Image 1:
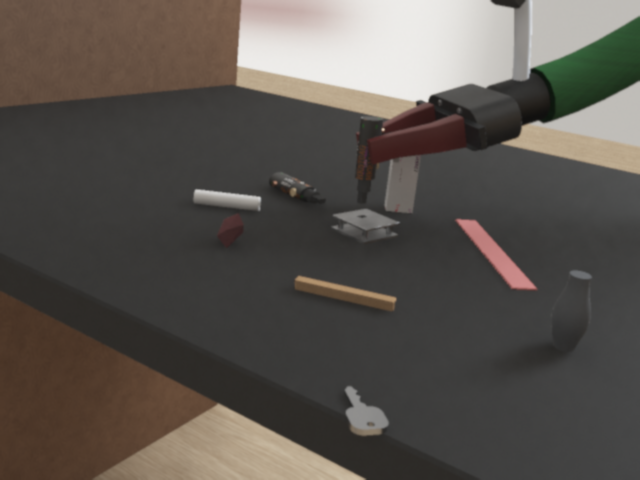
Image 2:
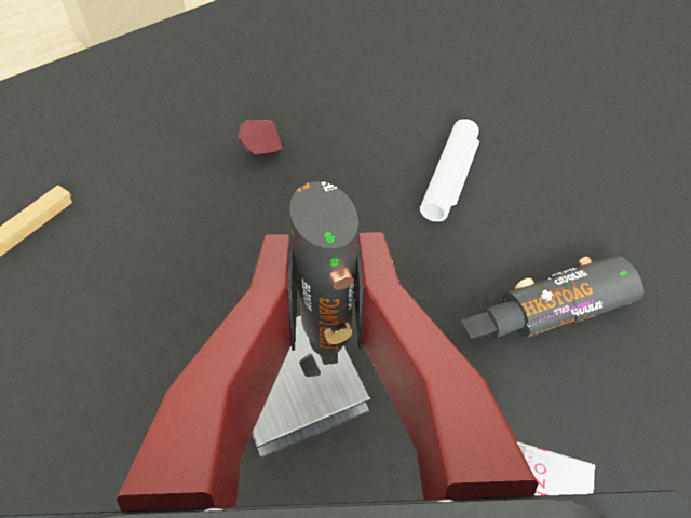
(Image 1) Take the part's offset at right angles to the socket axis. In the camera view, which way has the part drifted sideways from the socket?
To the left
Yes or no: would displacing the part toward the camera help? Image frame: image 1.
Yes
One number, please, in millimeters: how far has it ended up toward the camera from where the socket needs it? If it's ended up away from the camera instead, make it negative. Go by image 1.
-6.2 mm
